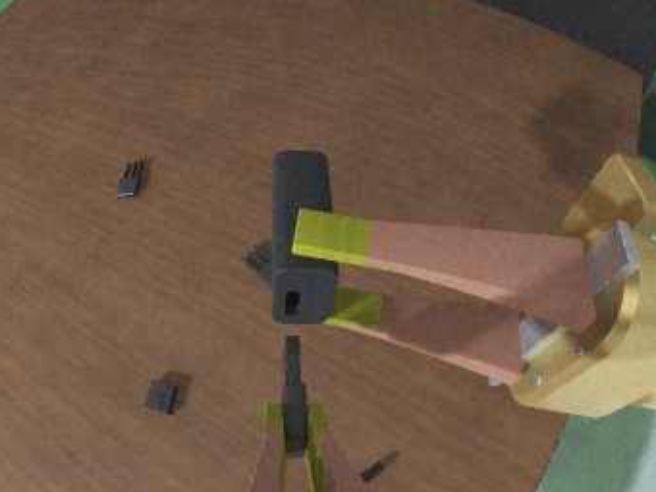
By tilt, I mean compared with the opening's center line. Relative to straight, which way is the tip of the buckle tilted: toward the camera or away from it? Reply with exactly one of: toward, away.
away

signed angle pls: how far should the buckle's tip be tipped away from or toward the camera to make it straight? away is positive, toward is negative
-7°

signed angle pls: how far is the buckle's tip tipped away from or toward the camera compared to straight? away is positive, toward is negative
+7°

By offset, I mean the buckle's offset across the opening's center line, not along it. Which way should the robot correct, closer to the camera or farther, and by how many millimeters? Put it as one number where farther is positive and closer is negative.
-3.2 mm
